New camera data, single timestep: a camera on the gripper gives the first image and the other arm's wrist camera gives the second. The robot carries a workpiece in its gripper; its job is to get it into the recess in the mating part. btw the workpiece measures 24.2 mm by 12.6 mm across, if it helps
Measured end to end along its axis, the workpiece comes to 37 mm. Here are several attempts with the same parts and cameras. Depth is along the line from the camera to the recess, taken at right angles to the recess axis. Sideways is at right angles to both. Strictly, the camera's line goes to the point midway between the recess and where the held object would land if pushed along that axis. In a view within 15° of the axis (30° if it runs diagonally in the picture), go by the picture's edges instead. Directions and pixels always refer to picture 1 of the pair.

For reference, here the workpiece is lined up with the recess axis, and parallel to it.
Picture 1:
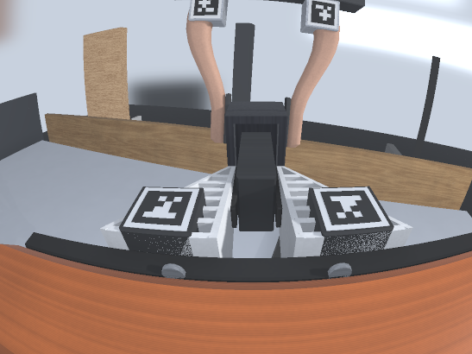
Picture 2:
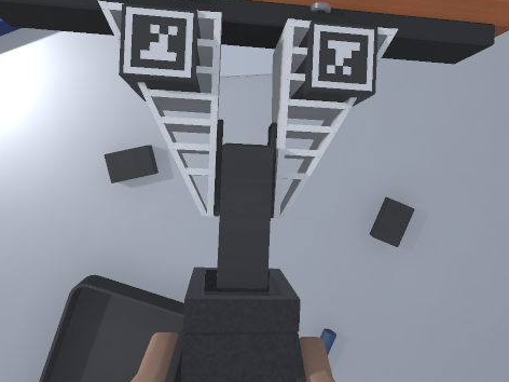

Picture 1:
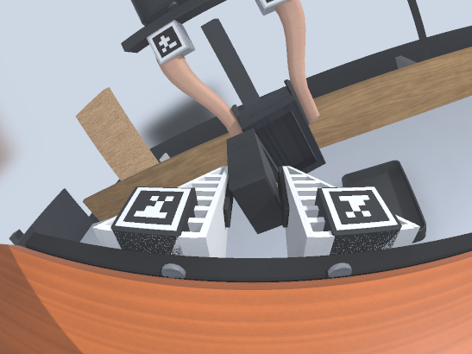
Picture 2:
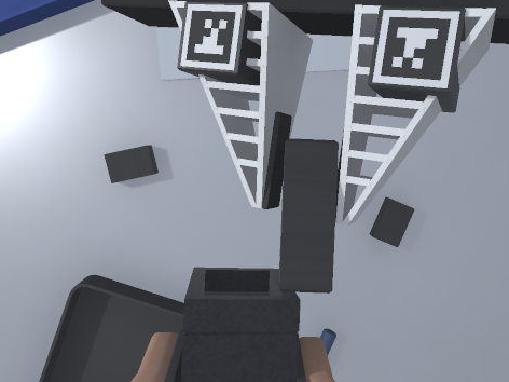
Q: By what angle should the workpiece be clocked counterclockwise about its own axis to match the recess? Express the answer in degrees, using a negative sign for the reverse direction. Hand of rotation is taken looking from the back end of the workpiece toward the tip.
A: 7
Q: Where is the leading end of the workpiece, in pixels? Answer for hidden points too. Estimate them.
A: [250, 154]
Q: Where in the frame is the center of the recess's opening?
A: [287, 147]
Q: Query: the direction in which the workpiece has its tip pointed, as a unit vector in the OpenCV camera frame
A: [-0.14, -0.52, 0.84]
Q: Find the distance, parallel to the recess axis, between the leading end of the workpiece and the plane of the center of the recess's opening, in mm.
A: 1.5 mm

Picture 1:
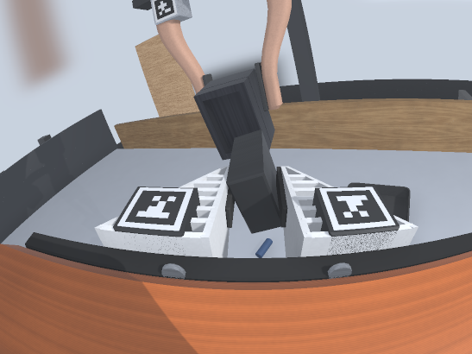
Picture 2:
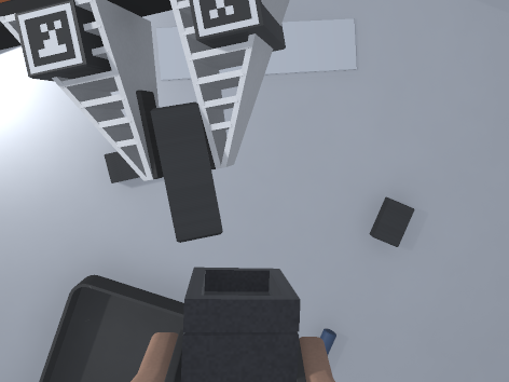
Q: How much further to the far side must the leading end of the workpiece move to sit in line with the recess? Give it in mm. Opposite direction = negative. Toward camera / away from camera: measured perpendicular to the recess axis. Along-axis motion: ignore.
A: -2.2
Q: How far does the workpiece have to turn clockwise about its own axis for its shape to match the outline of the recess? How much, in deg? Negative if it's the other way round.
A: 1
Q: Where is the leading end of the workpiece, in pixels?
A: [256, 156]
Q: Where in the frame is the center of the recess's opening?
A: [231, 124]
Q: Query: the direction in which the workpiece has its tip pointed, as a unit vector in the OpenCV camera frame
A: [-0.02, -0.49, 0.87]
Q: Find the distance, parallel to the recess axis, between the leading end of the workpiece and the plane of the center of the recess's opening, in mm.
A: 12.0 mm

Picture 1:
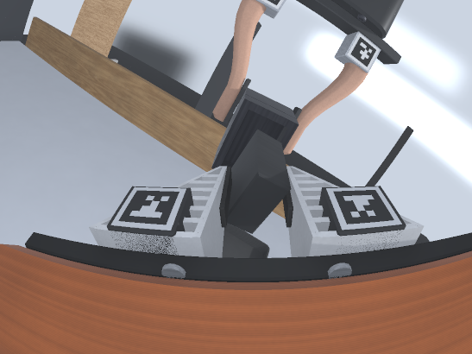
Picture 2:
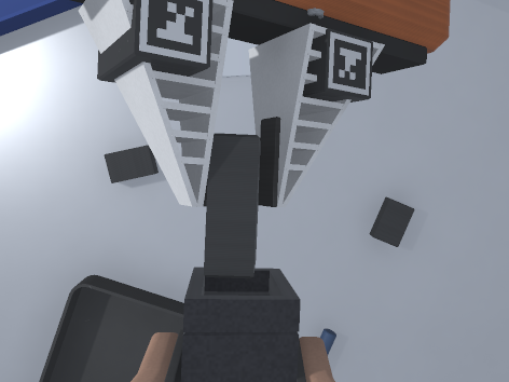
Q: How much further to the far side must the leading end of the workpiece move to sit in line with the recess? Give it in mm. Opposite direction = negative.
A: -3.1
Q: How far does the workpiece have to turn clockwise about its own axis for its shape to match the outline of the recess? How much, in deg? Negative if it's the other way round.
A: -6
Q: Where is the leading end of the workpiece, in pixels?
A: [255, 156]
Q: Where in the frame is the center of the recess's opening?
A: [253, 147]
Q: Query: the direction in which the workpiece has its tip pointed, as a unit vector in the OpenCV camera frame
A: [-0.02, -0.49, 0.87]
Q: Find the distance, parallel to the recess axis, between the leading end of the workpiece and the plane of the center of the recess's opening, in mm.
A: 2.7 mm

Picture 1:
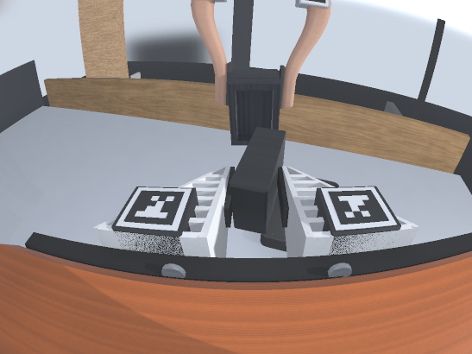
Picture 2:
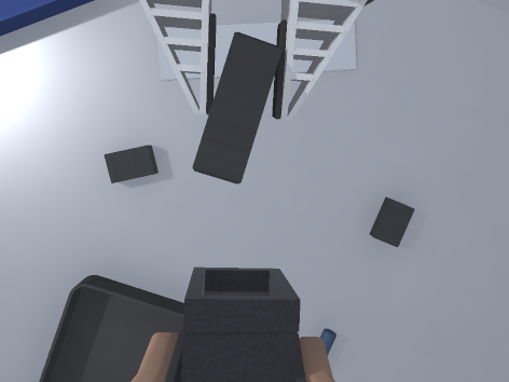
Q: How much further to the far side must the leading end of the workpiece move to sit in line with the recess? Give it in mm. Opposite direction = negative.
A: -1.7
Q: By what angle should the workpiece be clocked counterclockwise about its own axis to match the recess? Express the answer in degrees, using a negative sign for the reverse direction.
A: 0
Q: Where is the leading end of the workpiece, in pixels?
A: [270, 150]
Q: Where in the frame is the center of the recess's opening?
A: [254, 116]
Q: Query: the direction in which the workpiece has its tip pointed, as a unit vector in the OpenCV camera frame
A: [0.23, -0.61, 0.75]
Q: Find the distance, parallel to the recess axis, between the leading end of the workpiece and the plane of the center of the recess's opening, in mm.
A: 28.1 mm

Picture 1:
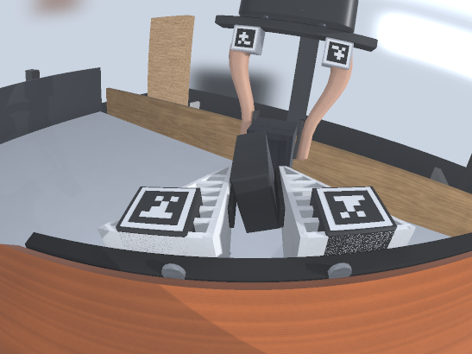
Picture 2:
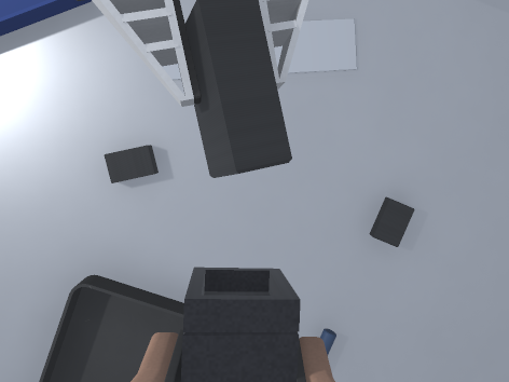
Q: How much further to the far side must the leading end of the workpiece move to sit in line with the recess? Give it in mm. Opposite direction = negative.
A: 18.8
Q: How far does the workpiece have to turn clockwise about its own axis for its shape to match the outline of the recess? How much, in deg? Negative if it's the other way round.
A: 14
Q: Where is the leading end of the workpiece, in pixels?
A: [256, 156]
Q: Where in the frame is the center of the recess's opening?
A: [267, 162]
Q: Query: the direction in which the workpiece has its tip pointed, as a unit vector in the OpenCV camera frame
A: [-0.02, -0.49, 0.87]
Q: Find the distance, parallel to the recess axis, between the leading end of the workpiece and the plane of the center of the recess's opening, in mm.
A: 29.8 mm
